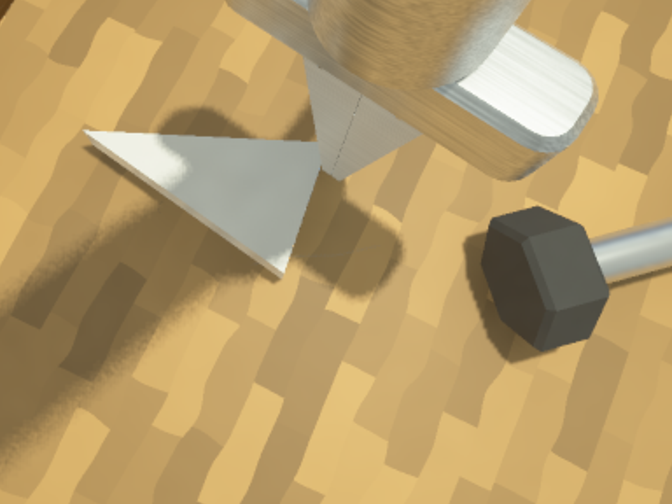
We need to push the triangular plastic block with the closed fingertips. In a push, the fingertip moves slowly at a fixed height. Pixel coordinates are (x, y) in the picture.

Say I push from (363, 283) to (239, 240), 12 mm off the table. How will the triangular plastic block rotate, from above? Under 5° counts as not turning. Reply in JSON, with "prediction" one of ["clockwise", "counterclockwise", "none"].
{"prediction": "clockwise"}
